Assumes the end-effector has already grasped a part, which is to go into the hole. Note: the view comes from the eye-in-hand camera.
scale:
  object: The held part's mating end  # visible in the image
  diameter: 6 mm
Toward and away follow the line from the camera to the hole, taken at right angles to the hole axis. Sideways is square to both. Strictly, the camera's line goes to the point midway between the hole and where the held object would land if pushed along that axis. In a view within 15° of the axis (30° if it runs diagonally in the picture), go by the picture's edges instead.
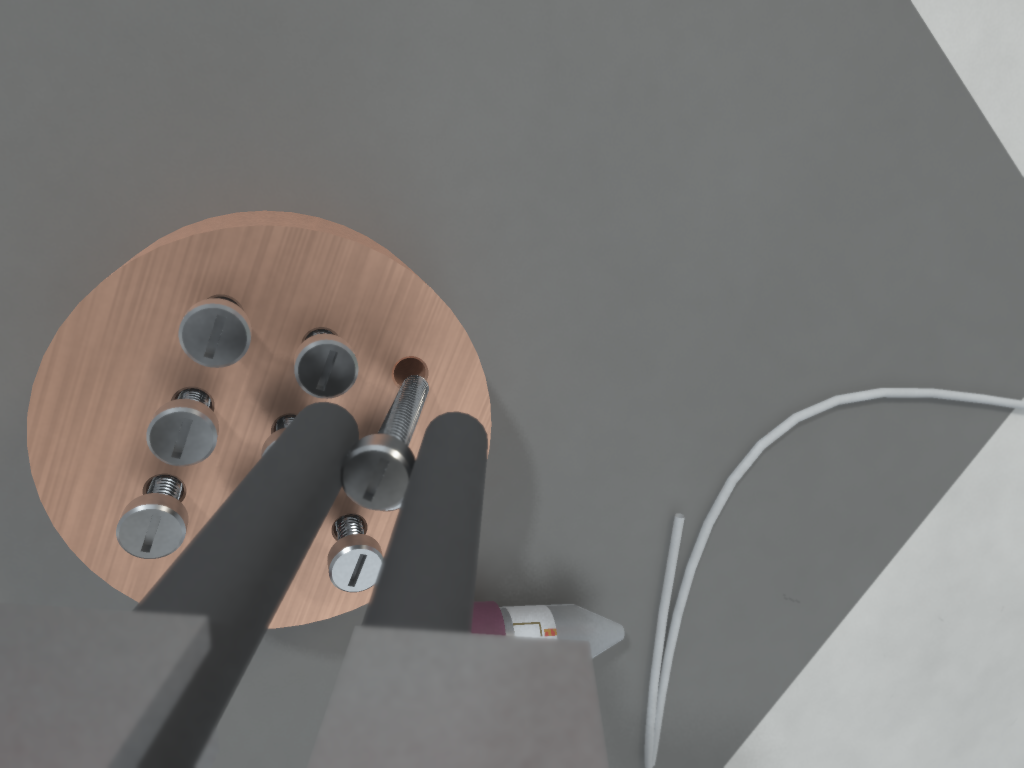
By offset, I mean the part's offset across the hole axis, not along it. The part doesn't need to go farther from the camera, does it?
No, it doesn't.
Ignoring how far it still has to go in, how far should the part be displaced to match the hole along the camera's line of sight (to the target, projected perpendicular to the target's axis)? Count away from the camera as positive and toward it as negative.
-3.0 mm
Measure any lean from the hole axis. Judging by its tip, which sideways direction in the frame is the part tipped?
Right
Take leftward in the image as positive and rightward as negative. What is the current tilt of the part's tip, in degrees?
-16°
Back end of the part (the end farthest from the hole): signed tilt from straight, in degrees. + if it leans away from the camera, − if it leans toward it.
-9°
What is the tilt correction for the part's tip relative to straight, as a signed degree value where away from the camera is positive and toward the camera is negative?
-9°
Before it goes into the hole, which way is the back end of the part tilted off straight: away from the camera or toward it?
The back end is tilted 9° toward the camera.
